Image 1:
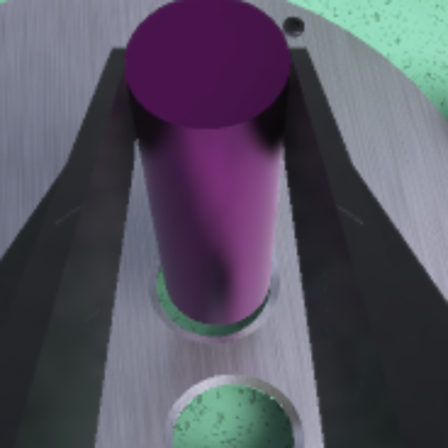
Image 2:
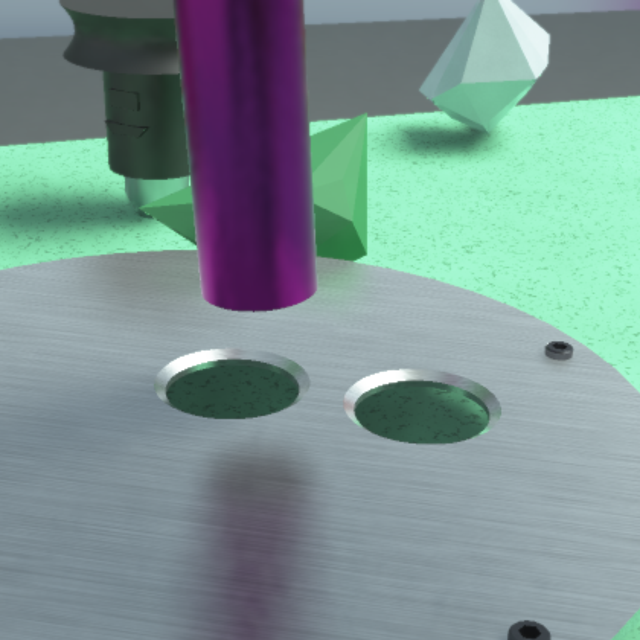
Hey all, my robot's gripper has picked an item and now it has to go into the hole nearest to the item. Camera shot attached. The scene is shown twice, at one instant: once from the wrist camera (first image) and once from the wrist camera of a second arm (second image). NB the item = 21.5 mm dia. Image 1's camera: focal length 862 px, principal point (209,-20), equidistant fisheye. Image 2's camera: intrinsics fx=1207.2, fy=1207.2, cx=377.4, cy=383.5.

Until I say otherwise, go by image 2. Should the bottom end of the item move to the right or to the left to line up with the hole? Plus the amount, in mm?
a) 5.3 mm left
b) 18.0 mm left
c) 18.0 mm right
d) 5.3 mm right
a

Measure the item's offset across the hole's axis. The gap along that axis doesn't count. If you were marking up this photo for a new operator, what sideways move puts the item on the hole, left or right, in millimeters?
Left, 5.3 mm
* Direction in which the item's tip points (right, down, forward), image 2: [0.02, 0.88, 0.47]
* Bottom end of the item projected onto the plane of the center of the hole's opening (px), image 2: (260,385)
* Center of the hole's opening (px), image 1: (213,280)
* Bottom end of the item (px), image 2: (259,287)
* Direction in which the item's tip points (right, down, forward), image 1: [0.03, 0.66, 0.75]
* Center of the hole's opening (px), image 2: (232,381)
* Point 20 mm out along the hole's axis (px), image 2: (231,285)
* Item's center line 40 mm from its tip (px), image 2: (243,69)
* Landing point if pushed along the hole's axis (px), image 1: (216,303)
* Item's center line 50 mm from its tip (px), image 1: (211,154)

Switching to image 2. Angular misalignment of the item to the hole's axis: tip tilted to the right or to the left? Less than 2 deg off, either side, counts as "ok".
Right

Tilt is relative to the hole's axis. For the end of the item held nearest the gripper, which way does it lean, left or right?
left
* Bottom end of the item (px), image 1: (217,275)

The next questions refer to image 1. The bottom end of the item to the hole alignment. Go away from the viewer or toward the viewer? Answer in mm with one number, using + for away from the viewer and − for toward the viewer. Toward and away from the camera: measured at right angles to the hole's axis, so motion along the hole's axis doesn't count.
5.4
